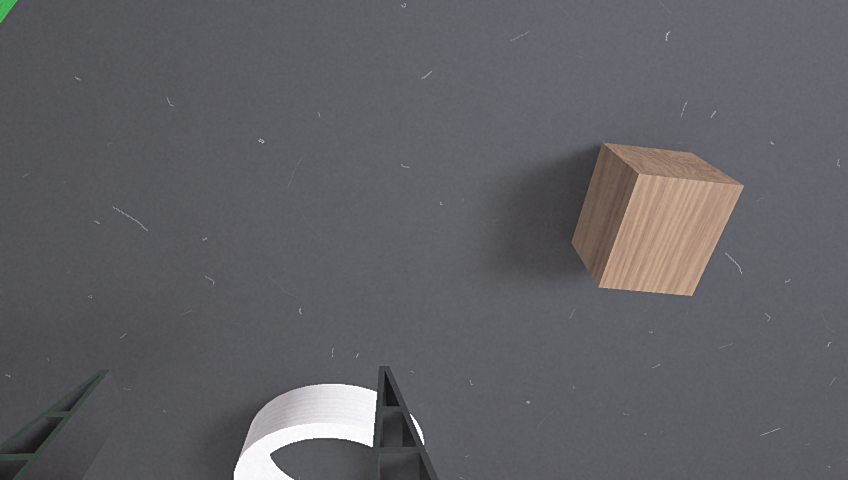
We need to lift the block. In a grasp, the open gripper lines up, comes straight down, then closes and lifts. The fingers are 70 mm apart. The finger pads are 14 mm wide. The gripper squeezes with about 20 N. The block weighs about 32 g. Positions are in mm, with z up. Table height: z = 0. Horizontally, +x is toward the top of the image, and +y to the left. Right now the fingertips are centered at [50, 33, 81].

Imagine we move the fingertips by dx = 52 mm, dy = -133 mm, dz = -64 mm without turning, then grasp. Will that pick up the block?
No.
